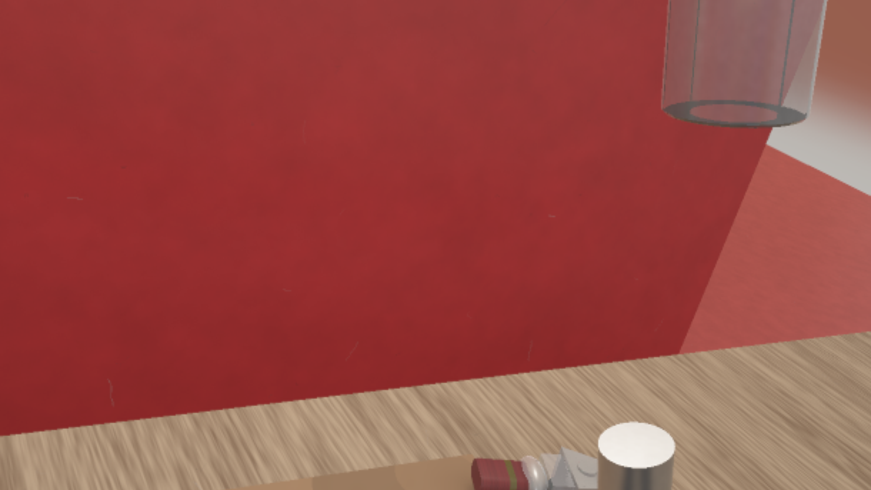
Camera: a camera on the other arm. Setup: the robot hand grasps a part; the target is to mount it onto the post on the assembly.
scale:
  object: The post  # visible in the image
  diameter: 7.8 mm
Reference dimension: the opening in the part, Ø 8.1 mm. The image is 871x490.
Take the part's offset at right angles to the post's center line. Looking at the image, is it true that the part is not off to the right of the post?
No
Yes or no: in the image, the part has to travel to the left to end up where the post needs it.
Yes
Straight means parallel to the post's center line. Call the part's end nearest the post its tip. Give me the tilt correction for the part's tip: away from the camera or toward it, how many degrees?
Away from the camera, 2°
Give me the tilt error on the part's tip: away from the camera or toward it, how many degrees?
Toward the camera, 2°
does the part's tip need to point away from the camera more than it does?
yes
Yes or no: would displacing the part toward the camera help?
Yes
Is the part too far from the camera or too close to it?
Too far from the camera, by 8.8 mm.
